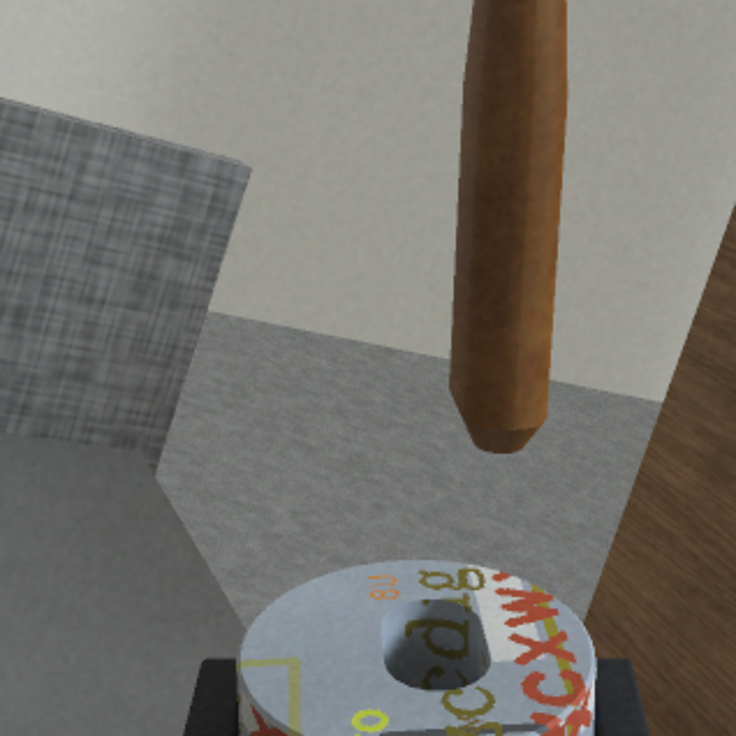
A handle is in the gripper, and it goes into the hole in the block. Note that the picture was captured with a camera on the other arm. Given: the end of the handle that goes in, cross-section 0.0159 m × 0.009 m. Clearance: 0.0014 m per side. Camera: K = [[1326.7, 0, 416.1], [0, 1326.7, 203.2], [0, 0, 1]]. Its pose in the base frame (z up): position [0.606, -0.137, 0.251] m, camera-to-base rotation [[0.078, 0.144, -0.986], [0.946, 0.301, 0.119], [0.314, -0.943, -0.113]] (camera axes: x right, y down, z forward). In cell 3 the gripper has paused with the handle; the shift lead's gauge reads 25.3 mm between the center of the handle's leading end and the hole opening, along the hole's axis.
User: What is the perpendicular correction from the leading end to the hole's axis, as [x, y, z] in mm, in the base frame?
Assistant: [-1.2, -6.2, -2.0]

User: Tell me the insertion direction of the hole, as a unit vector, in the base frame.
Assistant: [-0.09, 0.33, -0.94]

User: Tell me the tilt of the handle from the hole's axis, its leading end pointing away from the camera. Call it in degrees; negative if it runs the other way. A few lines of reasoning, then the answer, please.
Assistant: If it were straight, the handle would be seen about 67° from end-on
It's seen about 67° from end-on
Its rear end leans 67 - 67 = 0°
So: 0

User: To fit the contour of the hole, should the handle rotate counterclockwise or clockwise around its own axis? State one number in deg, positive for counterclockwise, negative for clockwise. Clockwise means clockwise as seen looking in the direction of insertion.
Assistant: -4

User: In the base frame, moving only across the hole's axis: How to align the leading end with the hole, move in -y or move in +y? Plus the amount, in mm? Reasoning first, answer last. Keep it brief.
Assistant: Move right ≈ -6.6 mm, along [0.11, 0.94, 0.31]
Move away from the camera ≈ 0.4 mm, along [-0.99, 0.08, 0.12]
y: -6.6 × 0.94 + 0.4 × 0.08 = -6.2 mm
So: 6.2 mm -y

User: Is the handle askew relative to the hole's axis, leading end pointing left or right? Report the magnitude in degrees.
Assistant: 3° left

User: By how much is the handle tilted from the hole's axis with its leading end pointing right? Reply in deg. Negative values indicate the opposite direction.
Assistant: -3

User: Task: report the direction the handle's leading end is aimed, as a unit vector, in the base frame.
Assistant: [-0.08, 0.28, -0.96]

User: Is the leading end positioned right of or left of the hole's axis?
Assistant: right

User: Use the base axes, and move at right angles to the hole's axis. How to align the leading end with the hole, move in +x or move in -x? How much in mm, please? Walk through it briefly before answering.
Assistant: Move right ≈ -6.6 mm, along [0.11, 0.94, 0.31]
Move away from the camera ≈ 0.4 mm, along [-0.99, 0.08, 0.12]
x: -6.6 × 0.11 + 0.4 × -0.99 = -1.1 mm
So: 1.1 mm -x
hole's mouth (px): (434, 642)
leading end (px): (494, 435)
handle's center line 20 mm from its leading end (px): (504, 257)
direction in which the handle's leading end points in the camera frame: [-0.04, 0.97, 0.22]
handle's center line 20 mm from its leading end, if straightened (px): (496, 257)
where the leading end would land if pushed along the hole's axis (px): (492, 645)
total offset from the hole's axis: 6.6 mm
